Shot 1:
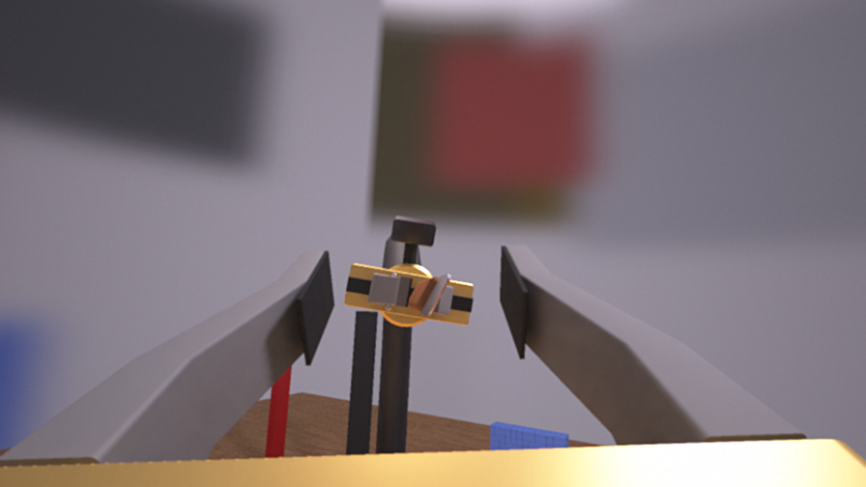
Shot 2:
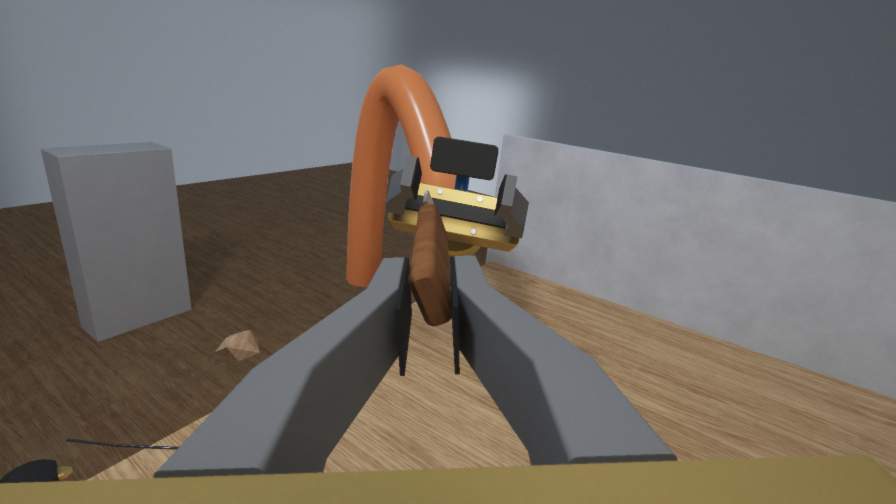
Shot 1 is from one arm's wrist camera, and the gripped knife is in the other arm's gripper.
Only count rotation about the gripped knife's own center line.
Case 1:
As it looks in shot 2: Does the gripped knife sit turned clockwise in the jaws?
no

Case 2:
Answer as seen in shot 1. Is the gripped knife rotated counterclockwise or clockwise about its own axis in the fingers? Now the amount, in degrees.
clockwise, 19 deg

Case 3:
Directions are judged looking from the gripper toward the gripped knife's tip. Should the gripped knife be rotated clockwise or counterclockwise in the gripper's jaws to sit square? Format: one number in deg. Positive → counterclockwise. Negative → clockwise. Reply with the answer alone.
-19
